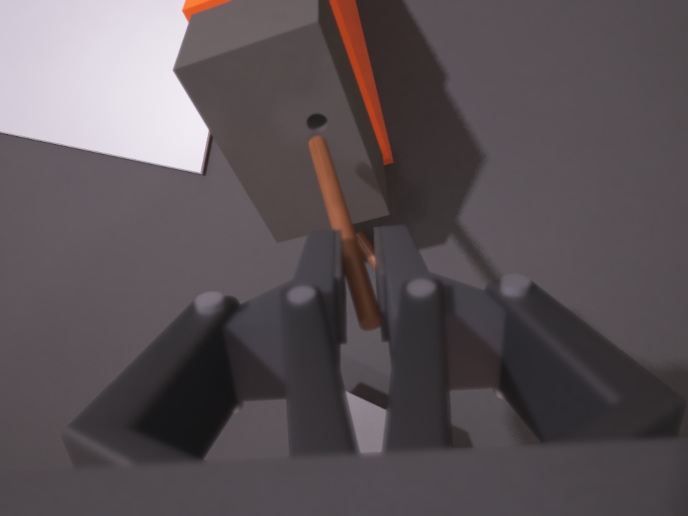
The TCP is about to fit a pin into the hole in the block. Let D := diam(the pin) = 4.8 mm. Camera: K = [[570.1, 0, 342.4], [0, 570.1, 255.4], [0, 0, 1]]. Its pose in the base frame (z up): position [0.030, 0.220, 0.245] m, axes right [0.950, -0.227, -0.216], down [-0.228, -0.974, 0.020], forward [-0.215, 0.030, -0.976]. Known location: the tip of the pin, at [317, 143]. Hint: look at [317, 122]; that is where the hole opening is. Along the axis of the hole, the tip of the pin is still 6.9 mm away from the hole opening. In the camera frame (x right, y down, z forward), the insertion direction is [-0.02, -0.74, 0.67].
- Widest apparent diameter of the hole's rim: 21 px
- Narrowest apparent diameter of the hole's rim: 18 px
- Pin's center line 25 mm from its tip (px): [335, 204]
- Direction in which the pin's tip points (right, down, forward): [-0.21, -0.72, 0.66]
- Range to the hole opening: 16.1 cm
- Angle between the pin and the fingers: 23 degrees
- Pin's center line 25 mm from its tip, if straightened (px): [316, 206]
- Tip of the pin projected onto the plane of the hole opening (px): [317, 128]
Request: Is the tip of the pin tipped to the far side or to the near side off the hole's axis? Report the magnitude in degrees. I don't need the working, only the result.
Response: 1 degree to the far side
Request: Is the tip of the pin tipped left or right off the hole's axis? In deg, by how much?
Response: 10 degrees left
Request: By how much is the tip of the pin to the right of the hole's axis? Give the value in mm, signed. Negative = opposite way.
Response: 0.1
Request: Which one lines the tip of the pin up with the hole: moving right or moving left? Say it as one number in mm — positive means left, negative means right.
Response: 0.1
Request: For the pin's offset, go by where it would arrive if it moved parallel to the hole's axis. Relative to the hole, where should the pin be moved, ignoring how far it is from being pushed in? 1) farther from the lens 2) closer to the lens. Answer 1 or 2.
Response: 2
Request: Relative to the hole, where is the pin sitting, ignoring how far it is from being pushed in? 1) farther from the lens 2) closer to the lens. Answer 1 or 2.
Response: 1
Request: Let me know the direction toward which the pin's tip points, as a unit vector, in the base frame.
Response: [-0.17, 0.77, -0.62]
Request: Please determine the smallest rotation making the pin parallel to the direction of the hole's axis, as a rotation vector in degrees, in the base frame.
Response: [-3, -7, -7]
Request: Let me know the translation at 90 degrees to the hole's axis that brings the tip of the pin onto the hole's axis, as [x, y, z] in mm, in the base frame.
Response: [0.6, 1.2, 1.4]
